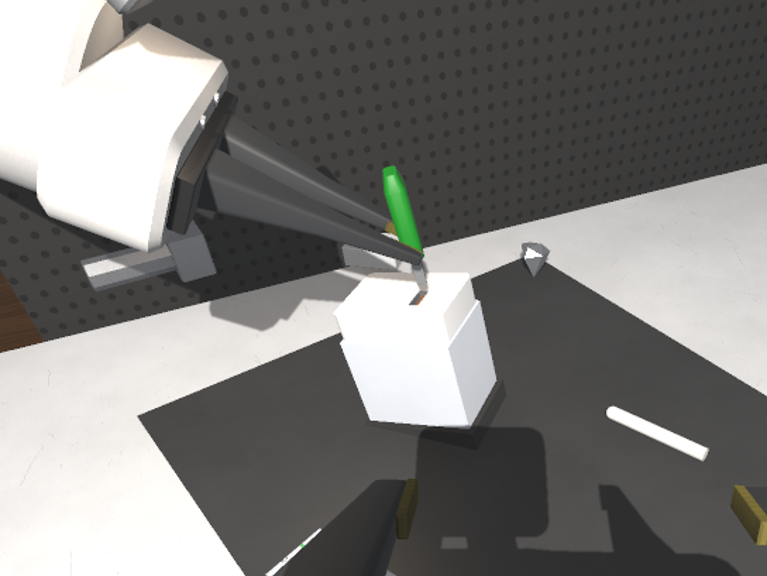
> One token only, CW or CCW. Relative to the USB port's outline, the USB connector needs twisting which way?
CW
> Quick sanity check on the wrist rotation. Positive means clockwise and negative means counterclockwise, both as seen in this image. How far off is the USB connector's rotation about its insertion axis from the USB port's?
-28.4°
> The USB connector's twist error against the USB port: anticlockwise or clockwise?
The twist error is anticlockwise.
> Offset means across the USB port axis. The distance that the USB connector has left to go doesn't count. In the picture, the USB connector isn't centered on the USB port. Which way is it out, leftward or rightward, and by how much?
Rightward, 4 mm
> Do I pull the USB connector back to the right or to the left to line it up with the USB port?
left
